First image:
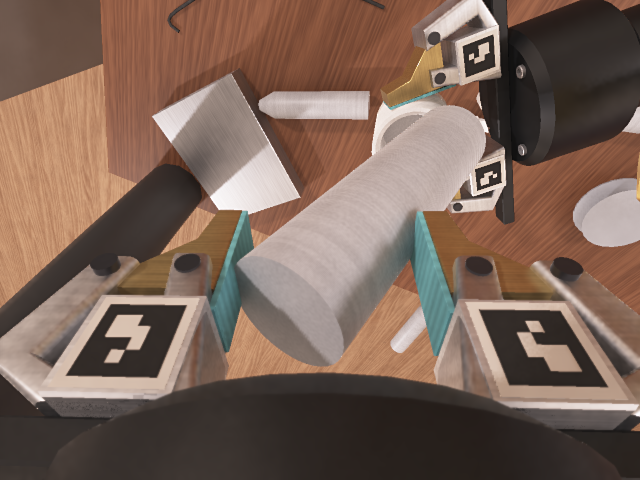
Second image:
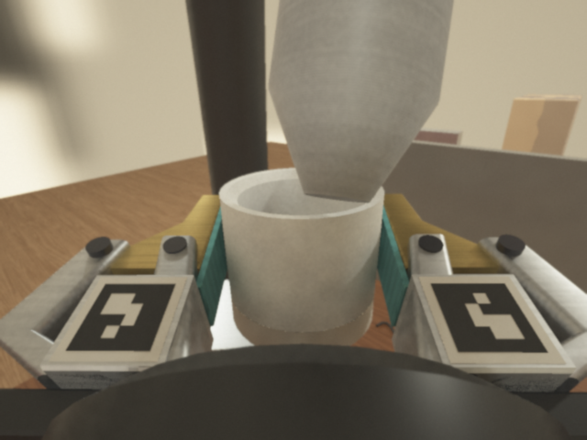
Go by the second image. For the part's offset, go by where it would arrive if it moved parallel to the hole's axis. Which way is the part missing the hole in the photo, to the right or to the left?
It's missing it to the right.

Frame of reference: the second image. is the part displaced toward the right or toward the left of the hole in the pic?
toward the right

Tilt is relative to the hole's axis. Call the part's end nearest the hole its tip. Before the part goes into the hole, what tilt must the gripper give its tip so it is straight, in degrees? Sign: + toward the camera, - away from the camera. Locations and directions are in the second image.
-22°

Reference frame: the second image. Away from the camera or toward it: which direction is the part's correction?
Away from the camera.

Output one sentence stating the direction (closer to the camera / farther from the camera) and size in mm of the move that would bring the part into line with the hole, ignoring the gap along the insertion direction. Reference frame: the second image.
Move it 19.5 mm farther from the camera.

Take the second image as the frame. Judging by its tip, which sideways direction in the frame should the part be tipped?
Right

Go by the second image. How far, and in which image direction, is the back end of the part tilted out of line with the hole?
7° to the right
